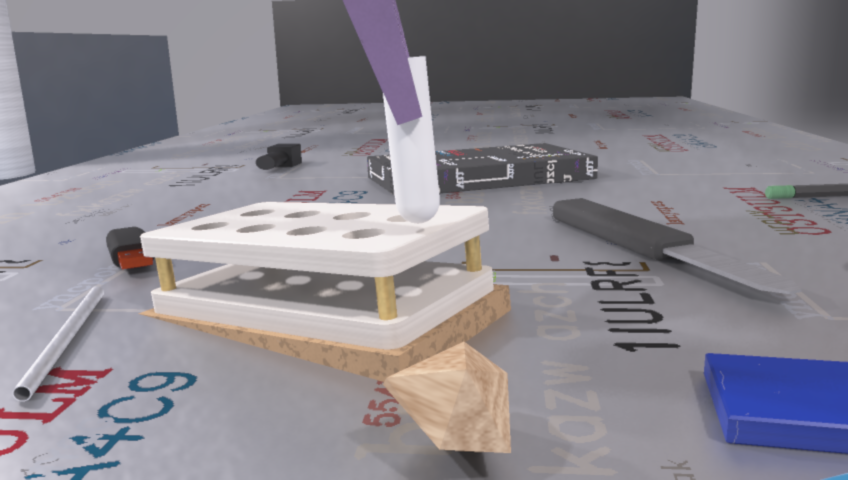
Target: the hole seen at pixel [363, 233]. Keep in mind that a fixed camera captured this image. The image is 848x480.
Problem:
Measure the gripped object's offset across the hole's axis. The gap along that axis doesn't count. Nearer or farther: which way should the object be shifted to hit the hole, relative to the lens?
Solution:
Farther

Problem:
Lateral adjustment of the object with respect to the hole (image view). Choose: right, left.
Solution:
Left
